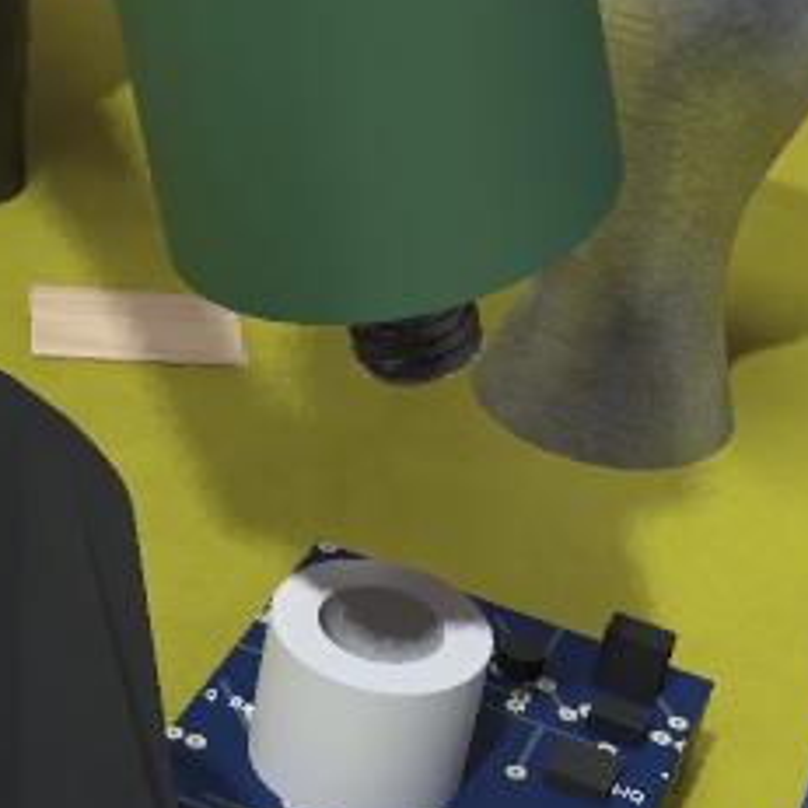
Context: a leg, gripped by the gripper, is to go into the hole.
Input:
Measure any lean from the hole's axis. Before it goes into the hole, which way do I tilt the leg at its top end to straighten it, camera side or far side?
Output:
Far side
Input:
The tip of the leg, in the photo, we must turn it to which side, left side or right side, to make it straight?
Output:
left
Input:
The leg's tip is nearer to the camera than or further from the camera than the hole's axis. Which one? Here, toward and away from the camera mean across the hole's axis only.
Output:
nearer
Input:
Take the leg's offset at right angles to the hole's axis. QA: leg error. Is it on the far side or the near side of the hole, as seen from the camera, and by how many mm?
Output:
Near side, 6.8 mm
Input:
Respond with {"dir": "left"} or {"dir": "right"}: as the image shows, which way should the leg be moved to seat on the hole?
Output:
{"dir": "right"}
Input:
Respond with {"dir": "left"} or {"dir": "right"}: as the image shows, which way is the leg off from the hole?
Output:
{"dir": "left"}
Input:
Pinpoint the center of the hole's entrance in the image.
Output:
(381, 624)
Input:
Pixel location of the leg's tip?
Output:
(419, 352)
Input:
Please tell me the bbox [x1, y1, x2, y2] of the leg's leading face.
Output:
[356, 316, 481, 388]
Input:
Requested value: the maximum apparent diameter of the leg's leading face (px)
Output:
127 px
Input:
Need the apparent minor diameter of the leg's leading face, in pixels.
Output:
68 px
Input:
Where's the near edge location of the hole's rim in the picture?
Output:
(373, 661)
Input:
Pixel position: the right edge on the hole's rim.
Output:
(444, 637)
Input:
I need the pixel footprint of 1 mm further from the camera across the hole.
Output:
6.8
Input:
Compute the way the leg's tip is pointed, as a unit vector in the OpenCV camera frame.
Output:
[0.25, 0.79, 0.57]
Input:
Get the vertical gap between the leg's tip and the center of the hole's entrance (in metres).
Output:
0.0308 m
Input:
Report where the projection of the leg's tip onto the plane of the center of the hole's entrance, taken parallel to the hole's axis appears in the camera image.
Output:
(355, 667)
